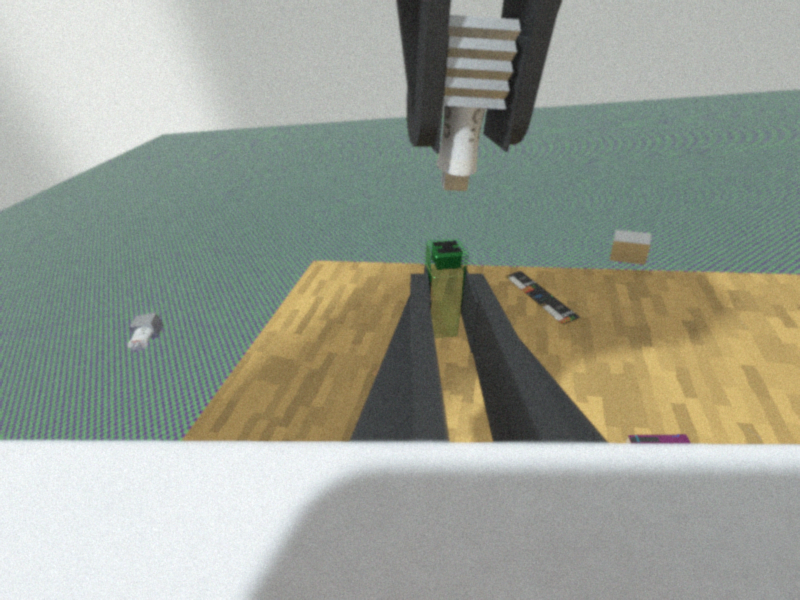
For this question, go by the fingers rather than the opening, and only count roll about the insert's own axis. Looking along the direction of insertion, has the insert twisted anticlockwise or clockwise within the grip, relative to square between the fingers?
clockwise
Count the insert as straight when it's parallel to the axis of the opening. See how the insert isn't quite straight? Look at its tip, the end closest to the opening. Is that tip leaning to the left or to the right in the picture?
Left
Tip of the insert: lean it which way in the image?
Right
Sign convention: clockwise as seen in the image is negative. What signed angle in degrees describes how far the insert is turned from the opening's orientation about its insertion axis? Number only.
-9
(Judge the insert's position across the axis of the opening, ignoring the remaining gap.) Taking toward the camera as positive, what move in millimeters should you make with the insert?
1.7 mm
